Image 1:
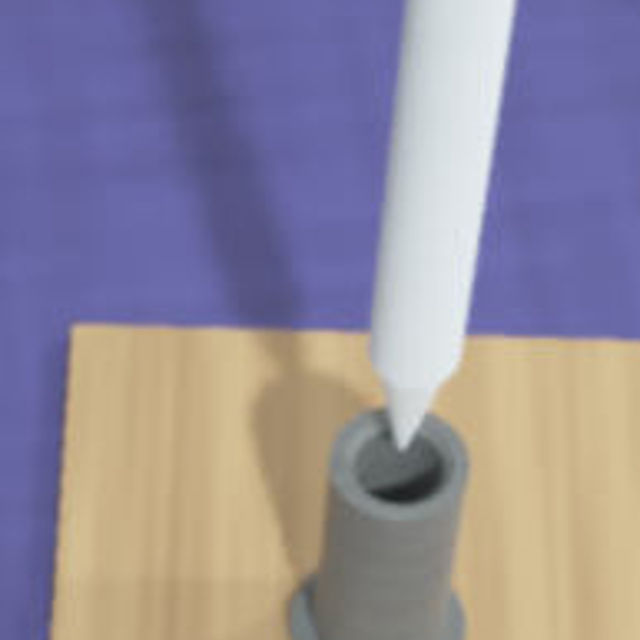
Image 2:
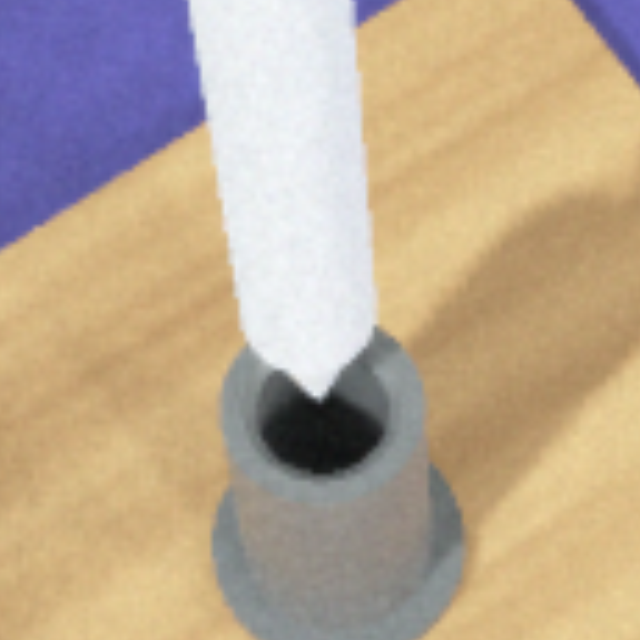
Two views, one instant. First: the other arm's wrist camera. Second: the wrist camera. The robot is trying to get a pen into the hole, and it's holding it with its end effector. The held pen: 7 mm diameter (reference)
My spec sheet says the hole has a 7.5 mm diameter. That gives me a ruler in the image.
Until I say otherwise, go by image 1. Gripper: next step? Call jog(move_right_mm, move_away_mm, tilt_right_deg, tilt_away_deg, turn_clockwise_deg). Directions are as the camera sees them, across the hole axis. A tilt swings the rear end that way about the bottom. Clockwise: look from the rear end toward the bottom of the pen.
jog(0.0, 0.1, 0, 0, 0)
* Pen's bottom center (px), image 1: (401, 445)
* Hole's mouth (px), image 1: (399, 462)
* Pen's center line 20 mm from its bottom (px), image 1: (422, 285)
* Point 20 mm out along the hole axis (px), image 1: (420, 305)
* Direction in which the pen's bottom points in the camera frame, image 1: [0.03, 0.48, 0.87]
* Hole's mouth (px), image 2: (322, 407)
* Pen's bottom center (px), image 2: (318, 392)
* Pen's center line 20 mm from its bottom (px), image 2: (301, 254)
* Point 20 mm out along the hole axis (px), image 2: (306, 271)
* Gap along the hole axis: 2 mm
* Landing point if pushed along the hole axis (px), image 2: (320, 408)
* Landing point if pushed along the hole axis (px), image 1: (399, 463)
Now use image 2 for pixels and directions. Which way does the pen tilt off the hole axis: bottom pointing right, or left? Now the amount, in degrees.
0°
